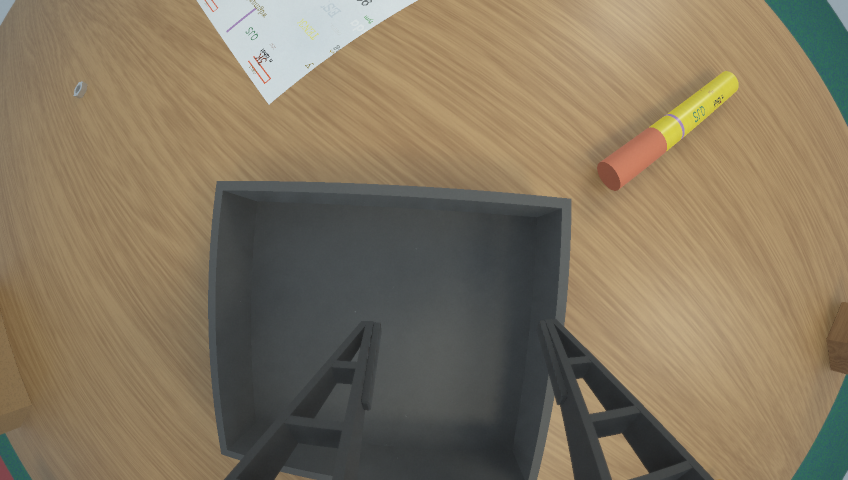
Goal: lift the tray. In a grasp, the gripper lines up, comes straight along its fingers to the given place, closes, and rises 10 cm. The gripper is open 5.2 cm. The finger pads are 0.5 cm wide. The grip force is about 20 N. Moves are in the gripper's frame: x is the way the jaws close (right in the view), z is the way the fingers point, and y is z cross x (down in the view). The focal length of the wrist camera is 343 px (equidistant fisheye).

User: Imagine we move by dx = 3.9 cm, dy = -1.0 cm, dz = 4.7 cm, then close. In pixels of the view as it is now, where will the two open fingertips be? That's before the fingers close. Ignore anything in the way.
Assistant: (484, 226) and (595, 227)

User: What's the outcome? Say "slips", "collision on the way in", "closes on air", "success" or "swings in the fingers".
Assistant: success
